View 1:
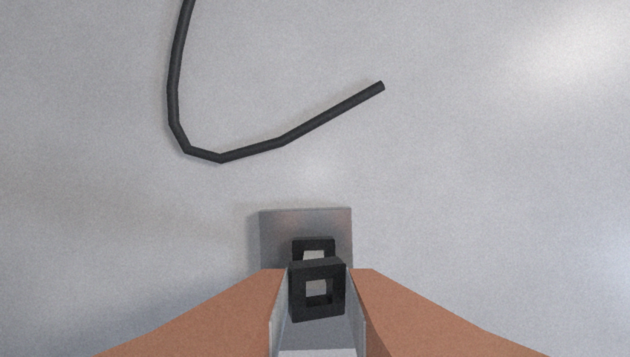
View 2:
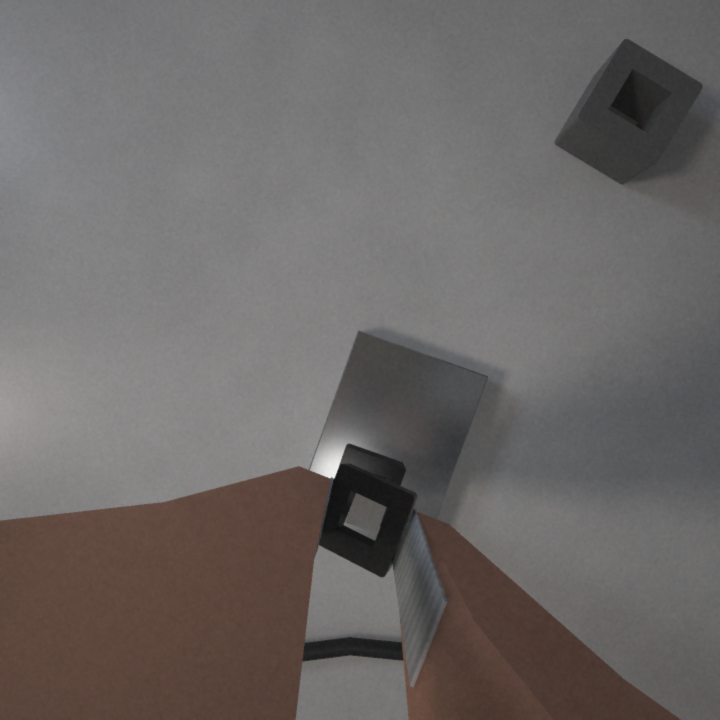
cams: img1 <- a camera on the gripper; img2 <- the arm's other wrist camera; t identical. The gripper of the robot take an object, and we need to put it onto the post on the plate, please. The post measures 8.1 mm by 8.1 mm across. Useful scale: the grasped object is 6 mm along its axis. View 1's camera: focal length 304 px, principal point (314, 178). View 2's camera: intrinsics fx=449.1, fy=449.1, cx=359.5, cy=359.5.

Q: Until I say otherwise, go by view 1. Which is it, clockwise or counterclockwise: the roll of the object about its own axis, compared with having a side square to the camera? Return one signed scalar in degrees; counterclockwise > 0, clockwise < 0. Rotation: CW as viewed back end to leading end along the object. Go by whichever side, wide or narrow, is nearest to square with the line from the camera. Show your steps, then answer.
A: Across its leading end, its midline runs from (287, 287) to (338, 280)
Square to the camera, that would run from (291, 299) to (335, 268)
So it's rolled about 29° clockwise
Answer: -29
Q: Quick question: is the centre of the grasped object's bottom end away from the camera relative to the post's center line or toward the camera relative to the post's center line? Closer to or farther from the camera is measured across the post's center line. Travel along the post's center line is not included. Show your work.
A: View 1: leading end at (313, 283), post at (313, 277)
View 2: leading end at (367, 515), post at (366, 512)
Let g be the gap along the axis, d the offset away from view 1's camera, and s the offset to the right in view 1
s ≈ 0.1 mm
In view 1 it looks 2.0 mm out along the axis: 0.33 g + 0.94 d = 2.0
In view 2 it looks 0.6 mm out along the axis: 0.34 g - 0.86 d - 0.39 s = 0.6
Solving: g = 3.8 mm, d = 0.8 mm
Answer: away
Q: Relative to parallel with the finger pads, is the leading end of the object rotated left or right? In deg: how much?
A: left, 17 degrees
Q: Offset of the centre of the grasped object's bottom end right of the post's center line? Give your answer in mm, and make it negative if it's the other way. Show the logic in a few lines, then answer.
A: Leading end at (313, 283), post at (313, 277)
Gap along the axis ≈ 3.8 mm
Pushed straight on, it lands at (313, 279)
Its miss has a component of 0.2 px right
Scale that way ≈ 2.82 px/mm
Offset = 0.2 / 2.82 = 0.1 mm
Answer: 0.1
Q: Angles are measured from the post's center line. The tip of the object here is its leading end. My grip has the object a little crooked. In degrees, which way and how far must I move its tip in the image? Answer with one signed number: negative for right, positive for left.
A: -17°
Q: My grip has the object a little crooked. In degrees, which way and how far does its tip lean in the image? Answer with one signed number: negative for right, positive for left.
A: 17°
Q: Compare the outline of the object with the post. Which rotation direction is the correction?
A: Counterclockwise
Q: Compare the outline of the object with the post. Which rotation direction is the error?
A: Clockwise
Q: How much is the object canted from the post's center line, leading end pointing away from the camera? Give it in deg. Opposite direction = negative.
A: -7
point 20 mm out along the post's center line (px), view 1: (313, 301)
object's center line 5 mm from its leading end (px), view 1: (318, 290)
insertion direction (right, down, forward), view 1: [0.00, -0.02, 1.00]
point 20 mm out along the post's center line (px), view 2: (367, 548)
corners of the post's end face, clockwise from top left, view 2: (356, 491), (388, 502), (376, 533), (345, 522)
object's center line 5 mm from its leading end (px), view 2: (363, 517)
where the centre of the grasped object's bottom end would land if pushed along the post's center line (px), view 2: (367, 509)
